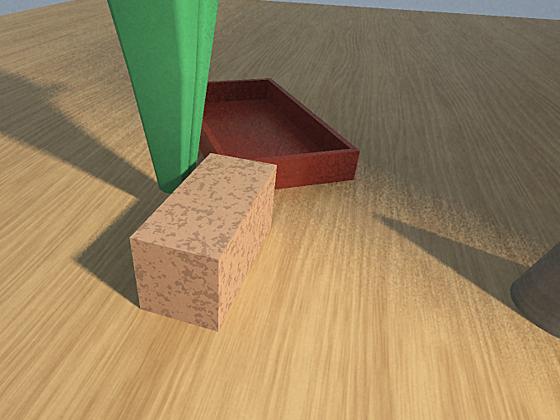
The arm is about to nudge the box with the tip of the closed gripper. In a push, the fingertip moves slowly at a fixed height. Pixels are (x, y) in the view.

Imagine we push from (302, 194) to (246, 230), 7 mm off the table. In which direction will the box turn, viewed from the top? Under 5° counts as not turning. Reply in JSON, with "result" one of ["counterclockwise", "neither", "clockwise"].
{"result": "neither"}

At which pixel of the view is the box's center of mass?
(213, 231)

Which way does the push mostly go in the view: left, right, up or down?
left
